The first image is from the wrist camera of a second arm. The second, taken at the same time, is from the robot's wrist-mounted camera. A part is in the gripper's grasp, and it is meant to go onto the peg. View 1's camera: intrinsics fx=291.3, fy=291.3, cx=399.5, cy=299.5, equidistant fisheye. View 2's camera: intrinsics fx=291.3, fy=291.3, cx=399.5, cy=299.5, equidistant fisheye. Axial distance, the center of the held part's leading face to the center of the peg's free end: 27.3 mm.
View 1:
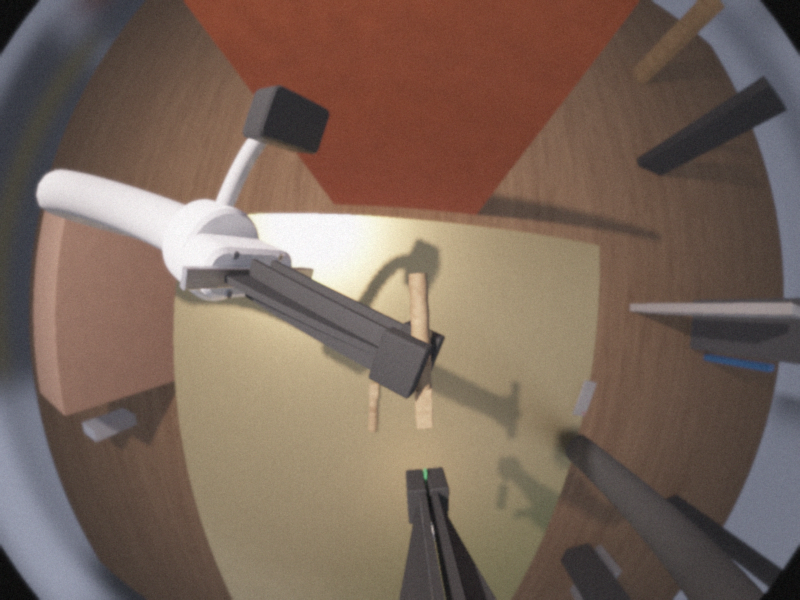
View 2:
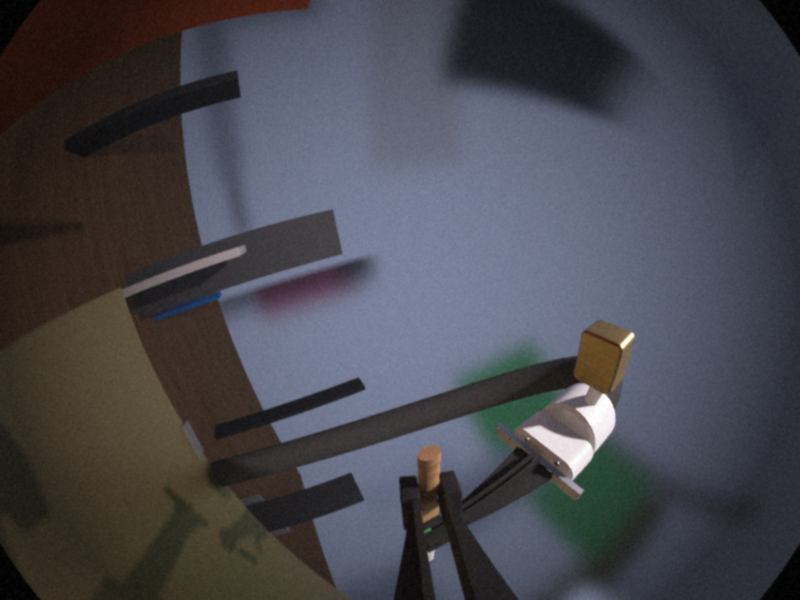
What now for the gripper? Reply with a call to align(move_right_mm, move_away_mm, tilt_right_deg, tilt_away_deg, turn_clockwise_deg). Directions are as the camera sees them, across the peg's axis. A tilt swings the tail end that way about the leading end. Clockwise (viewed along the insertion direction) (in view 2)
align(0.0, 0.2, 0, 0, 0)

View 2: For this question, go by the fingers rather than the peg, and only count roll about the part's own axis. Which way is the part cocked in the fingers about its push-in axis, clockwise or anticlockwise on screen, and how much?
anticlockwise, 25°

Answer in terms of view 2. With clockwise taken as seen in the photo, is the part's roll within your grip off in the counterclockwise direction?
Yes

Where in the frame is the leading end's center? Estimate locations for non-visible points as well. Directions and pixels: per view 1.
(423,423)

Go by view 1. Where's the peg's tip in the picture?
(425,471)

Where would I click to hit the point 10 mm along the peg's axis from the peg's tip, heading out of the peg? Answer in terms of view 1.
(424,454)

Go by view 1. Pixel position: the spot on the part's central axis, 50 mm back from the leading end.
(419,310)

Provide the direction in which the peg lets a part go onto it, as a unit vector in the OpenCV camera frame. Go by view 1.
[0.05, 1.00, 0.06]

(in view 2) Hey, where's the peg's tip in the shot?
(427,530)

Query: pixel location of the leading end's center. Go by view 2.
(427,514)

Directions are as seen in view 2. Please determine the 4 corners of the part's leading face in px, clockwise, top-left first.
(416,515), (432,506), (438,514), (422,523)

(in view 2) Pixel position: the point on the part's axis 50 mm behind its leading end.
(428,471)

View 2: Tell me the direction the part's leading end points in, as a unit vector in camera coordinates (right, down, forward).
[0.06, 0.91, 0.40]

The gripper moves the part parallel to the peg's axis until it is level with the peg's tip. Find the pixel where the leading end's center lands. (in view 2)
(427,530)

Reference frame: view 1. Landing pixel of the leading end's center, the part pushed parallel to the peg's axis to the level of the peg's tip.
(424,471)

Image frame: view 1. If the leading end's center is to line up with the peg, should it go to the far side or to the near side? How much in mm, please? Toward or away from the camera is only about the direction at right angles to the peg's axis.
0 mm
